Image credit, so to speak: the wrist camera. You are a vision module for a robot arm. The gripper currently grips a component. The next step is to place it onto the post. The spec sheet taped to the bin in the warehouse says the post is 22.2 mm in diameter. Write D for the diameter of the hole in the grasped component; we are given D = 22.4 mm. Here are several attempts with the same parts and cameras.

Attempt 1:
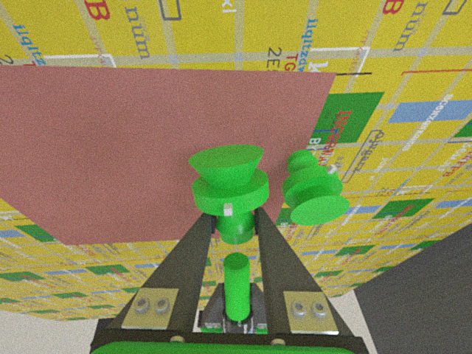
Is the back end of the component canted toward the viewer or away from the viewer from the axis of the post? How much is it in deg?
1° away

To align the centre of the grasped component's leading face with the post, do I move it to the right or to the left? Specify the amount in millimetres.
1 mm left

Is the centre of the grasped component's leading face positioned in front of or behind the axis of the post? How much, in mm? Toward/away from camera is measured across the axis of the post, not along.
1 mm in front
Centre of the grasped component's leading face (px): [237, 233]
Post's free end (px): [236, 260]
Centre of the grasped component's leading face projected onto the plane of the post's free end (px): [238, 261]

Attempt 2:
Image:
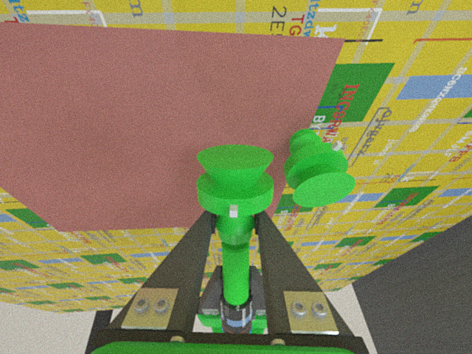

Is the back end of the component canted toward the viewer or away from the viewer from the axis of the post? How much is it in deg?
1° away

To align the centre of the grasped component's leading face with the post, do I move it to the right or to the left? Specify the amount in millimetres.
0 mm

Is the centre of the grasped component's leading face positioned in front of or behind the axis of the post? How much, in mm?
0 mm
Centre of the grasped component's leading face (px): [235, 233]
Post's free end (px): [235, 241]
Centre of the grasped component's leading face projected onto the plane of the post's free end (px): [235, 241]

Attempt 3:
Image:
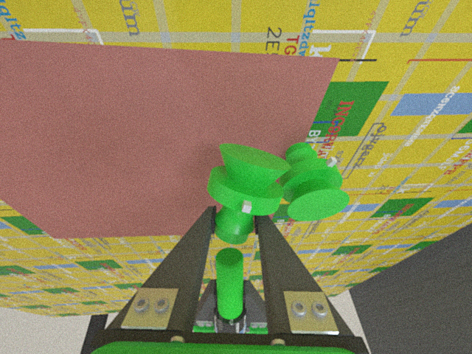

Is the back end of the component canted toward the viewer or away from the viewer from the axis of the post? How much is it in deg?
4° away

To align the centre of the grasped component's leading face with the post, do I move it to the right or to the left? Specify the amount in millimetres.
1 mm left

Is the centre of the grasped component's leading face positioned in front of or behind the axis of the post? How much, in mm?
3 mm behind
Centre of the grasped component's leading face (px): [231, 233]
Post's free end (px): [229, 256]
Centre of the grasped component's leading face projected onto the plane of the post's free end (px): [231, 252]

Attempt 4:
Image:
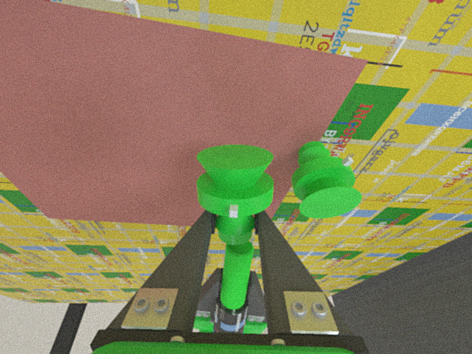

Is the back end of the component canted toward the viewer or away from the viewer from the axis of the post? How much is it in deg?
1° toward

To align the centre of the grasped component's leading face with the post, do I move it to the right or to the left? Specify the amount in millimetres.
5 mm right

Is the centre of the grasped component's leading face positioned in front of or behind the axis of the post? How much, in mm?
0 mm
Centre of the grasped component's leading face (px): [235, 233]
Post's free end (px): [240, 245]
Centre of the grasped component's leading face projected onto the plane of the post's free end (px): [233, 244]

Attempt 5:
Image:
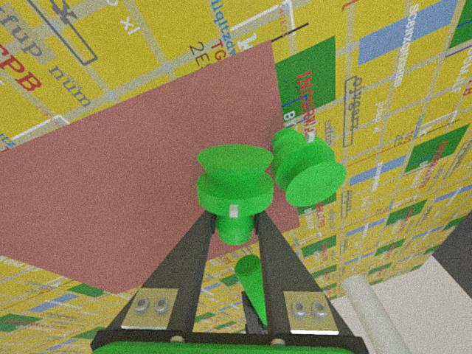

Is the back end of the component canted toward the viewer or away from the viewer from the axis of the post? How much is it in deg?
10° toward

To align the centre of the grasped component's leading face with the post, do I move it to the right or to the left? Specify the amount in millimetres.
3 mm left

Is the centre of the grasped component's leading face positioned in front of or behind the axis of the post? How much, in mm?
6 mm behind
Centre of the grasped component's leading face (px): [235, 233]
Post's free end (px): [246, 264]
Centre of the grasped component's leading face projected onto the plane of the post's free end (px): [247, 257]

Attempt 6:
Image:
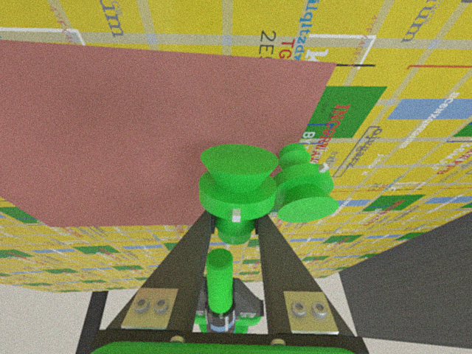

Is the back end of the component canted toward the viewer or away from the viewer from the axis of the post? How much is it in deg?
2° away

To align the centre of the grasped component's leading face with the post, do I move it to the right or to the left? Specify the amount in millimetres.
12 mm left

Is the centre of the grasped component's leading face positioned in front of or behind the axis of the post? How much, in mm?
4 mm behind
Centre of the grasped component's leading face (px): [234, 232]
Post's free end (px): [219, 257]
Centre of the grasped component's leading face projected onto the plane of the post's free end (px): [233, 253]

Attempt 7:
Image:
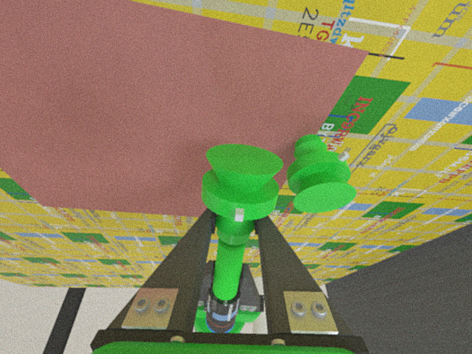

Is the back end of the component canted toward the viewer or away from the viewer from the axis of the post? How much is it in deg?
0°

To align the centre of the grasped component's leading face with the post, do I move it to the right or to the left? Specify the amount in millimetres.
0 mm

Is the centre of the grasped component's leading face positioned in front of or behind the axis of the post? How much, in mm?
0 mm
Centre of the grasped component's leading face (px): [233, 232]
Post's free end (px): [232, 238]
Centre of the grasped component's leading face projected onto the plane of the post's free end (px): [232, 238]

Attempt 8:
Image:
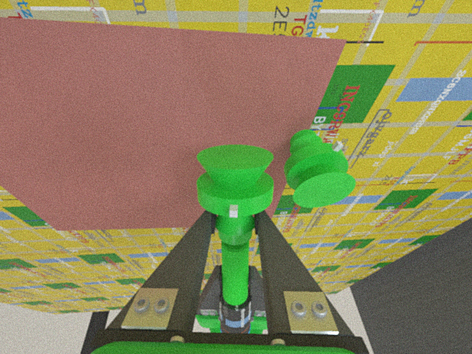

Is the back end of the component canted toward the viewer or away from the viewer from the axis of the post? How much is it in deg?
0°

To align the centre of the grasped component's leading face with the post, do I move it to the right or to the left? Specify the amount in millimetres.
0 mm

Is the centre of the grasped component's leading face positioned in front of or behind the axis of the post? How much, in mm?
0 mm
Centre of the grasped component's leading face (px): [235, 233]
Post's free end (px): [235, 240]
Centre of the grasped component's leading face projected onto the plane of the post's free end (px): [235, 240]
